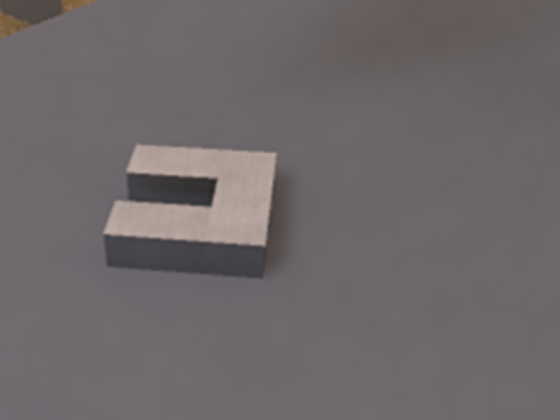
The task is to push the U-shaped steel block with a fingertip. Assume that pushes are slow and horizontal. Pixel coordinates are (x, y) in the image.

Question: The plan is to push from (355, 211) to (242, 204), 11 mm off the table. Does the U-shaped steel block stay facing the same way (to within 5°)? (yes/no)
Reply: yes
